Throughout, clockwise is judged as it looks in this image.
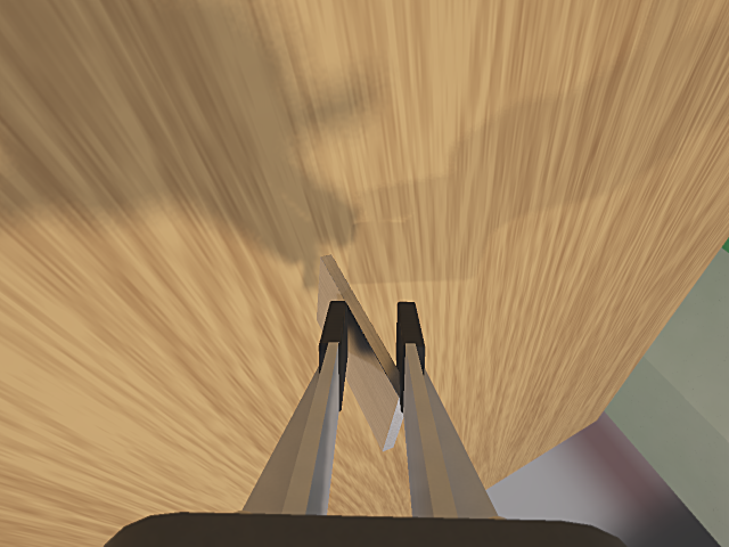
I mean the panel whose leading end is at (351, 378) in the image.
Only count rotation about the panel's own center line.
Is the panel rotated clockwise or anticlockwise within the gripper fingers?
Anticlockwise
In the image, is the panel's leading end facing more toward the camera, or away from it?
Away
